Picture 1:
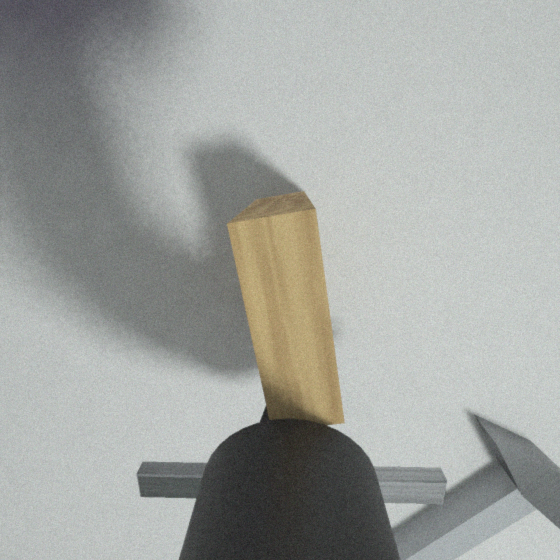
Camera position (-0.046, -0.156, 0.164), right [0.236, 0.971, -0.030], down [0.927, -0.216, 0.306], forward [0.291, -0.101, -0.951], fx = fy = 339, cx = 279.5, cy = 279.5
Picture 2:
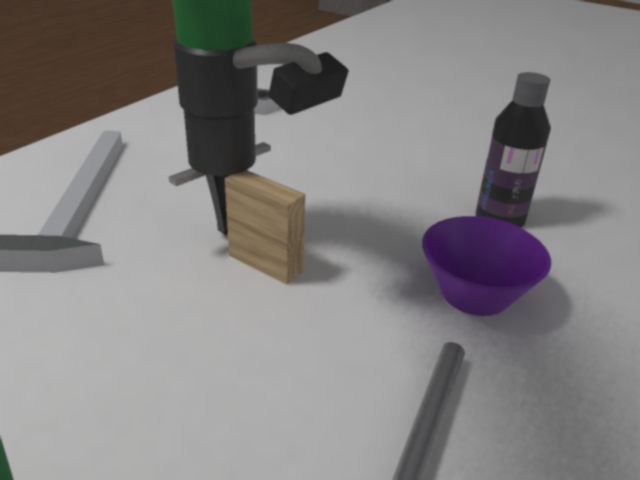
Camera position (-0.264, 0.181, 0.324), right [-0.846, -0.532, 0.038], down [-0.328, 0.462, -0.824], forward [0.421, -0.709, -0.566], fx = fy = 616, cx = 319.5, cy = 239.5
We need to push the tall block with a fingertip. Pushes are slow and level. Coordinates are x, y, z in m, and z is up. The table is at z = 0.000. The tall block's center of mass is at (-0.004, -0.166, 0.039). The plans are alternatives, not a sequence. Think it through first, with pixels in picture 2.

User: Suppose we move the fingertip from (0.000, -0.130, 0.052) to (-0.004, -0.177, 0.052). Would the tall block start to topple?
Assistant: Center of mass: (265, 226)
Path: (234, 231) to (272, 207)
The push is 0.052 m up, and the edge of the base is 0.011 m past the center of mass.
Tipping takes table friction over about 0.2, and most tables have more.
Answer: Yes.

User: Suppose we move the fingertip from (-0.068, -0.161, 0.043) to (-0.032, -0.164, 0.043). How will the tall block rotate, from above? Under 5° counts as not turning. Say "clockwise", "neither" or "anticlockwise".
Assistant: Center of mass: (265, 226)
Path: (327, 250) to (291, 234)
The line of the push goes through the center of mass.
That leaves almost no lever to turn it.
Answer: neither
